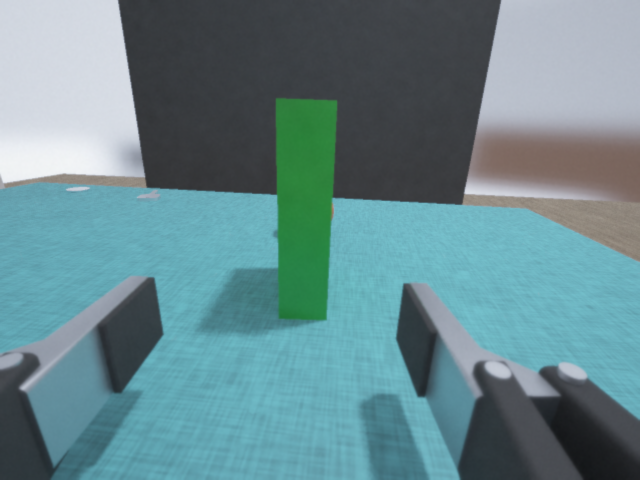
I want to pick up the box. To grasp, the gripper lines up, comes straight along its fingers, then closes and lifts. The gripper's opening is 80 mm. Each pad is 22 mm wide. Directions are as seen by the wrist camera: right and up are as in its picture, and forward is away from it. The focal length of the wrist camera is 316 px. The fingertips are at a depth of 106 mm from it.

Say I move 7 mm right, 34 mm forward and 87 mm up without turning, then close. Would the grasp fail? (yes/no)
no

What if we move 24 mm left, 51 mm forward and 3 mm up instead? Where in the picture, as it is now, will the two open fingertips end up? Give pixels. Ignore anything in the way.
(164, 277) and (325, 281)

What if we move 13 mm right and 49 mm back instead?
(93, 364) and (536, 371)
